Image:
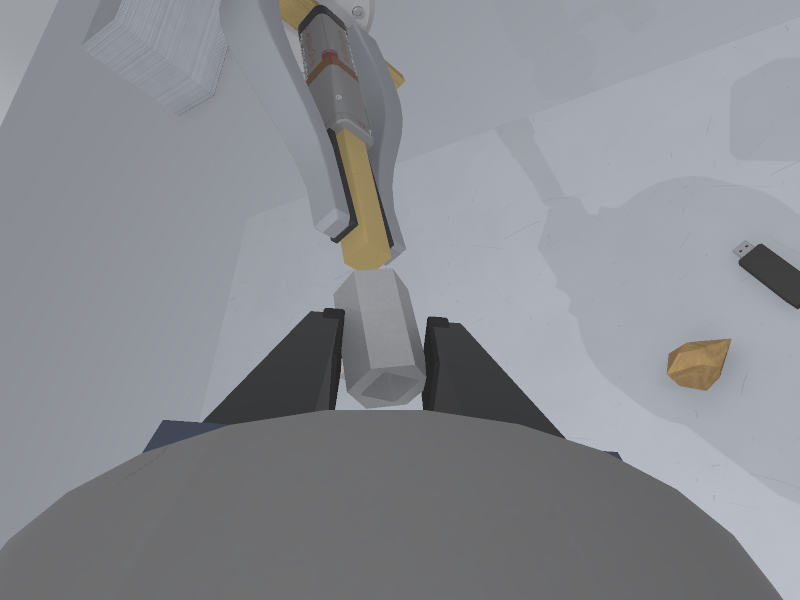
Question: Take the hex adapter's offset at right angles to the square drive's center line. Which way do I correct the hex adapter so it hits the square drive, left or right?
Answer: right

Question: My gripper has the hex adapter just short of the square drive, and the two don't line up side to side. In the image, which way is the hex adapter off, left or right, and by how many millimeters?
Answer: Left, 1 mm

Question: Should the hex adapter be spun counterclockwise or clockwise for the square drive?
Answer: Clockwise

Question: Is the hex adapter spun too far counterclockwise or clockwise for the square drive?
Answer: Counterclockwise

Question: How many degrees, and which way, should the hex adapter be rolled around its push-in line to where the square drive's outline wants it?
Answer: 10° clockwise.

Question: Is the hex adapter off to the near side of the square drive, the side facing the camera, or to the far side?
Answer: near
